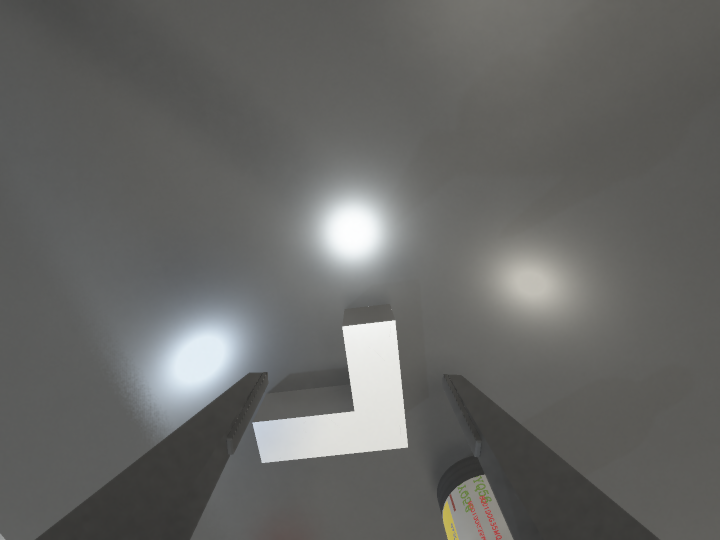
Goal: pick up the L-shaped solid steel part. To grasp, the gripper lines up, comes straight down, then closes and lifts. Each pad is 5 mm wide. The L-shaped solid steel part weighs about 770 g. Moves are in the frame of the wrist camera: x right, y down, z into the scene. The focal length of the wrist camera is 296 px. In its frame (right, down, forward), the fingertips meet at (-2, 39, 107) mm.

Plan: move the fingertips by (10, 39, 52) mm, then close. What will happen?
The fingers miss it, and close on air.

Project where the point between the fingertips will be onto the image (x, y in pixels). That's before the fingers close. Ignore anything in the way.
(376, 414)

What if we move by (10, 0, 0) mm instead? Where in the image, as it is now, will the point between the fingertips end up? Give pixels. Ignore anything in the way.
(384, 378)

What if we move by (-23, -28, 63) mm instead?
(317, 289)

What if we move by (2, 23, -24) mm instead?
(361, 492)

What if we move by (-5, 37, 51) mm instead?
(346, 413)

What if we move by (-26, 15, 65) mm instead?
(312, 362)

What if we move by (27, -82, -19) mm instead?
(446, 125)

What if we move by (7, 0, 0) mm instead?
(373, 378)
